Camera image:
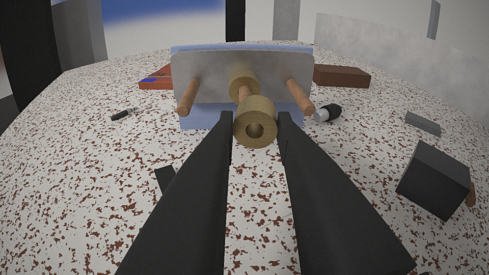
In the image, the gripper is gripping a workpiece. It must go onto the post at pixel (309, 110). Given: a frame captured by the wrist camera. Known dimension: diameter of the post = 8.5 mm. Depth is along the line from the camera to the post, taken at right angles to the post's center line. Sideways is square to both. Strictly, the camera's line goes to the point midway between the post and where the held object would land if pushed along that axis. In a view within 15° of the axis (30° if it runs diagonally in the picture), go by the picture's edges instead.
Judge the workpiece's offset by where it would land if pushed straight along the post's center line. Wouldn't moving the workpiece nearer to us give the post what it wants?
No
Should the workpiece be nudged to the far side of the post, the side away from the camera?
Yes
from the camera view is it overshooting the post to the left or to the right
to the left
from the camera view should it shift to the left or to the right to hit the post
to the right
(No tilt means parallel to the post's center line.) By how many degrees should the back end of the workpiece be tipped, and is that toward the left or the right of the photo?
8°, toward the right.
